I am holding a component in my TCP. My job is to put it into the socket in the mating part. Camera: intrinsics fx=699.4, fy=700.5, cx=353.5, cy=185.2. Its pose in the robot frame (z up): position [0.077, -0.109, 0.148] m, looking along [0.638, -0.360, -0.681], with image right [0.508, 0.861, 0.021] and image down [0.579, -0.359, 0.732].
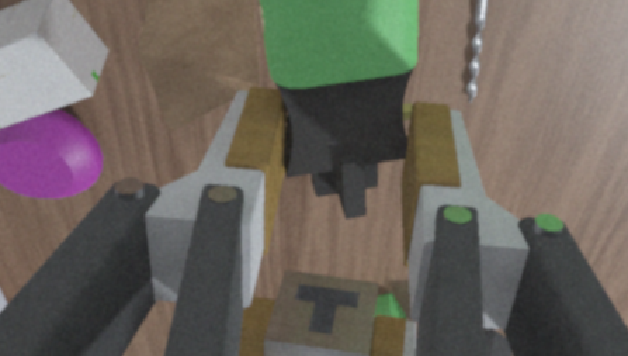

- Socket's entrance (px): (324, 309)
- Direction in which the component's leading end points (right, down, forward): [0.04, 0.79, 0.62]
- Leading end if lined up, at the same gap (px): (332, 214)
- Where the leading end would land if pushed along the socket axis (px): (339, 291)

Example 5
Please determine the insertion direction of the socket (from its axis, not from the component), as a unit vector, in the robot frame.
[0.79, -0.57, 0.21]

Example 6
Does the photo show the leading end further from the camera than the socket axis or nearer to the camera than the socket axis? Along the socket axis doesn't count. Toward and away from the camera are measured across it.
Further

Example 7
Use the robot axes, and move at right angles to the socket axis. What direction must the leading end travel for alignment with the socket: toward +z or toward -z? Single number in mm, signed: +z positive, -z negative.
6.3

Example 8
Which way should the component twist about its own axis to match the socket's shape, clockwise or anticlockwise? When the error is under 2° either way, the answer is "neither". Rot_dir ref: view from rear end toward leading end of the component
Clockwise

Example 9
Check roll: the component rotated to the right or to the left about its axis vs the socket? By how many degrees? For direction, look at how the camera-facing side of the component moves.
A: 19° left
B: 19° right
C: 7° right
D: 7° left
B

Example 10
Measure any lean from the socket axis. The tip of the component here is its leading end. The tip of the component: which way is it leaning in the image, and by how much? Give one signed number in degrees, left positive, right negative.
-7°

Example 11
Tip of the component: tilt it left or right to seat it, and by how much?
Left by 7°

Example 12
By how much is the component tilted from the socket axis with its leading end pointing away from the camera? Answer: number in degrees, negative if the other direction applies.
3

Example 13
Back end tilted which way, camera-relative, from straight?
Toward the camera.
